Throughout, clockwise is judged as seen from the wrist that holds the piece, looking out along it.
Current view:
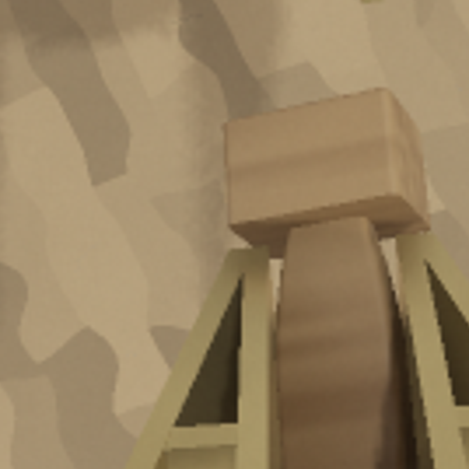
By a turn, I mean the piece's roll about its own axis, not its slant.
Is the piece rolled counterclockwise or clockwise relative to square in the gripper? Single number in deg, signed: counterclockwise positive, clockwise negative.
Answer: +17
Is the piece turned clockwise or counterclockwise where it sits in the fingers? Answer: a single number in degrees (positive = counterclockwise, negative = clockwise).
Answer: +17
